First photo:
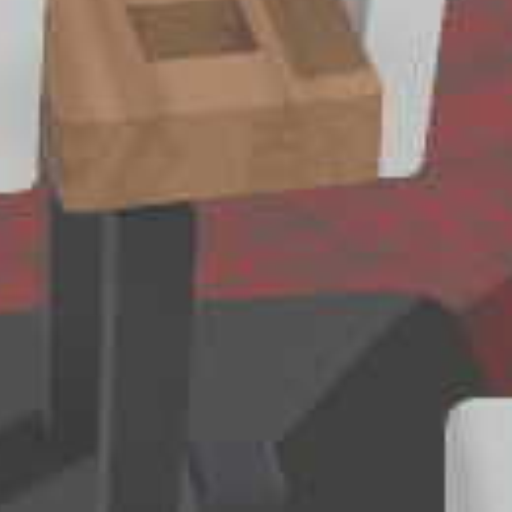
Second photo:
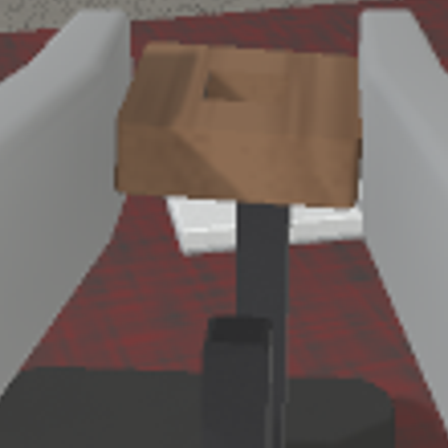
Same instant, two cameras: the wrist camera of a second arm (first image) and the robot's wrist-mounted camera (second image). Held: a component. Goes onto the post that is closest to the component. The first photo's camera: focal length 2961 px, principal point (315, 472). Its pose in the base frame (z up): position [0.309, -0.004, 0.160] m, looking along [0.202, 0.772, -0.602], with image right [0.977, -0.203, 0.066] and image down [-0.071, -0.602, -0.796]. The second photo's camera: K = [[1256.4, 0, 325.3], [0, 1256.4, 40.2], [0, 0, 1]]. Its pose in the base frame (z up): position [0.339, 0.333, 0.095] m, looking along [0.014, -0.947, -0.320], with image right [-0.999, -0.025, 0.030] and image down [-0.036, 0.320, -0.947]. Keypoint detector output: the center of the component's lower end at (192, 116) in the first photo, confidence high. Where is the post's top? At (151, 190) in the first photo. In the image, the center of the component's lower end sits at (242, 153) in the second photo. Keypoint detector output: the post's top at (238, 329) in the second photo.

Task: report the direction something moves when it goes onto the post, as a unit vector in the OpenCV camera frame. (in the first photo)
[-0.07, 0.80, 0.60]
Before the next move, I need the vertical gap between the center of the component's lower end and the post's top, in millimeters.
15 mm
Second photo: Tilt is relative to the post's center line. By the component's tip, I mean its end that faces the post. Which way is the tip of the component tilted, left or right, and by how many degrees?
Left, 3 degrees
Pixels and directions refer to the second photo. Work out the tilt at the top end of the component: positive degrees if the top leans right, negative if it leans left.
+3°
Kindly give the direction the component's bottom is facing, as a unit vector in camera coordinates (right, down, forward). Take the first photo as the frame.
[-0.02, 0.79, 0.61]
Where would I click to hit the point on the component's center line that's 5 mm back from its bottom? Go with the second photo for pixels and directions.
(245, 112)
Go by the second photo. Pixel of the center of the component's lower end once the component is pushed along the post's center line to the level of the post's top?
(241, 270)
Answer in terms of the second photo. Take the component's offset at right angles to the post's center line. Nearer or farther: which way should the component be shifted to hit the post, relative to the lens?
Nearer
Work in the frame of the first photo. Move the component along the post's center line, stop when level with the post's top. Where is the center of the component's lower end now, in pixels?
(185, 270)
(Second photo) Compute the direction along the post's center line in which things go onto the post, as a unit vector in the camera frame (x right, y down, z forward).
[-0.03, 0.95, 0.32]
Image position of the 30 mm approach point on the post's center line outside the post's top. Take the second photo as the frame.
(240, 68)
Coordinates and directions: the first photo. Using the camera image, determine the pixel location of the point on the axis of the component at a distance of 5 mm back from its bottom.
(192, 62)
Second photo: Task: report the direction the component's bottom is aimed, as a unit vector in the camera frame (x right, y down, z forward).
[-0.08, 0.94, 0.32]
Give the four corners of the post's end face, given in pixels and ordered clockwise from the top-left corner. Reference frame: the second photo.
(215, 315), (265, 317), (261, 344), (210, 342)
